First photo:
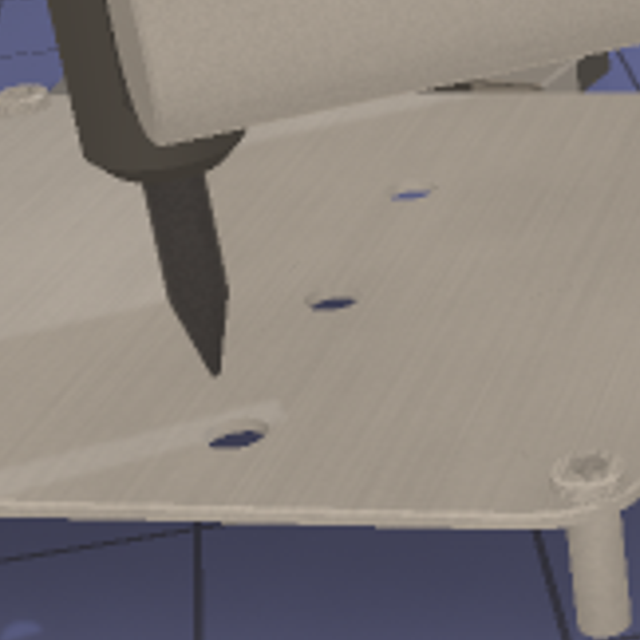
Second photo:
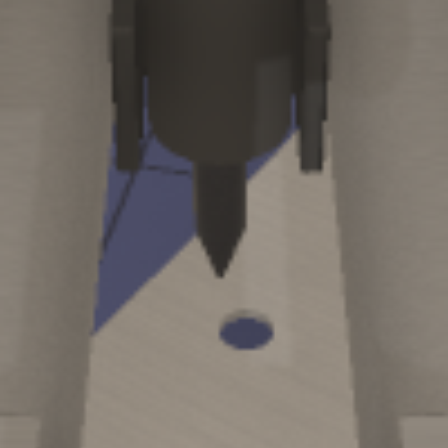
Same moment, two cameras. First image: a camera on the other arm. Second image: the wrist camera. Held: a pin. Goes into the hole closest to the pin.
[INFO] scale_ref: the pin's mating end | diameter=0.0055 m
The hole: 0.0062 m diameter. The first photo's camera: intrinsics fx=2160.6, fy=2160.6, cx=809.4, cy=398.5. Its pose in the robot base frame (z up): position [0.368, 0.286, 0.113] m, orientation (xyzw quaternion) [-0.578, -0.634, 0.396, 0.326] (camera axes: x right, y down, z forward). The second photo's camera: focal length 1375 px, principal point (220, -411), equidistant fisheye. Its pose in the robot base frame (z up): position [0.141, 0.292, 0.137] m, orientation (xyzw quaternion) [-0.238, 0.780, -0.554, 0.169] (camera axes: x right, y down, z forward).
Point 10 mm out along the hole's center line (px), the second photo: (247, 271)
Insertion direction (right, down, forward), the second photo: [0.00, 0.94, 0.33]
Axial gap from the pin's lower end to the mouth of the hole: 8 mm
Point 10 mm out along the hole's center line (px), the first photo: (217, 339)
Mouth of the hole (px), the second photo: (246, 329)
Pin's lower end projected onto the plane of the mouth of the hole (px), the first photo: (230, 449)
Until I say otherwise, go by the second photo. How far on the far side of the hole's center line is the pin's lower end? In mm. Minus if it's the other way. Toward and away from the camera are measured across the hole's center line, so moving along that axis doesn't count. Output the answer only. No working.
1
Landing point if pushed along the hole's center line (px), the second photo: (220, 321)
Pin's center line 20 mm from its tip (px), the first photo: (172, 174)
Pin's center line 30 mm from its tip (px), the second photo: (220, 65)
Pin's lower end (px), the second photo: (220, 275)
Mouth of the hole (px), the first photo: (235, 433)
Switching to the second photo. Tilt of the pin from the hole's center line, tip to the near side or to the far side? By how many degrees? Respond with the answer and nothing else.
Near side, 1 deg
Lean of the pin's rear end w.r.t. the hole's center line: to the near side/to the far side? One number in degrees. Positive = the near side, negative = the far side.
-1
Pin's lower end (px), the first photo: (215, 374)
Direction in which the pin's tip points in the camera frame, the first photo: [0.06, 0.88, 0.48]
